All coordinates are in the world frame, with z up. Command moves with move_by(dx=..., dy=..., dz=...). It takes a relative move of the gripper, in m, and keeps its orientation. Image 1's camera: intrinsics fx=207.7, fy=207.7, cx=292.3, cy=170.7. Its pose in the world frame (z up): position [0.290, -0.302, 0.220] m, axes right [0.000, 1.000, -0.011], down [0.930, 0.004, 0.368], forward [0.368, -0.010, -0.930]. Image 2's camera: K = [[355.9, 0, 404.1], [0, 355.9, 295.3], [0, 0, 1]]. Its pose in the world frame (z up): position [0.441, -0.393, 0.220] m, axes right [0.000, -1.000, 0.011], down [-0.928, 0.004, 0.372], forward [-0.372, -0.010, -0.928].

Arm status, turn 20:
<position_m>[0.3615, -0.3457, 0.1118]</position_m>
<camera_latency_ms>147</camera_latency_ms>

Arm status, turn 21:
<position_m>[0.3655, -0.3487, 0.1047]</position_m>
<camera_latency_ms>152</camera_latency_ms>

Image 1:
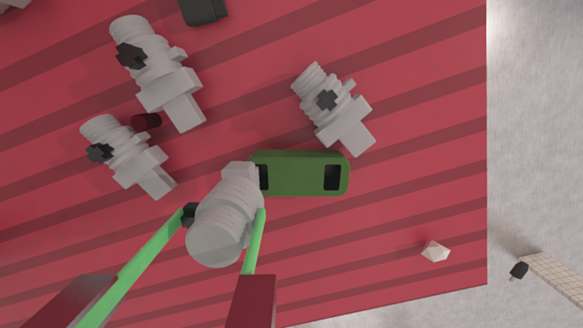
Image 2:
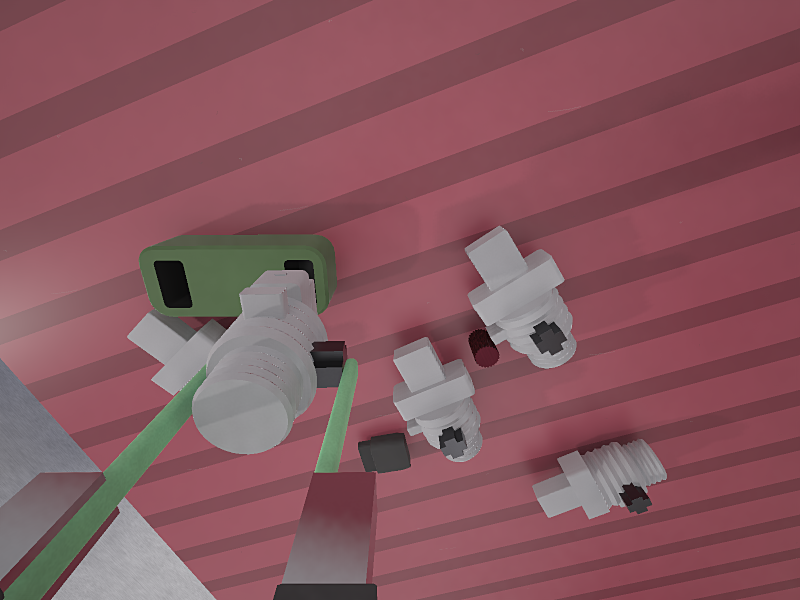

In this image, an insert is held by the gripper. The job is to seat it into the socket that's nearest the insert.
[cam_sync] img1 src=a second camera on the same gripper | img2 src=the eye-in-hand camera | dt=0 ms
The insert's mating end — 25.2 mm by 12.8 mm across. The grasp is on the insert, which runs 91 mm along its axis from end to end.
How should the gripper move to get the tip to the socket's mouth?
move_by(dx=0.0045, dy=0.0048, dz=-0.0129)
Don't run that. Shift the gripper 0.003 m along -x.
move_by(dx=-0.0030, dy=0.0000, dz=0.0000)
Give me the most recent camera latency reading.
152 ms
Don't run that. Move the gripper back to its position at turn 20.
move_by(dx=-0.0040, dy=0.0030, dz=0.0071)
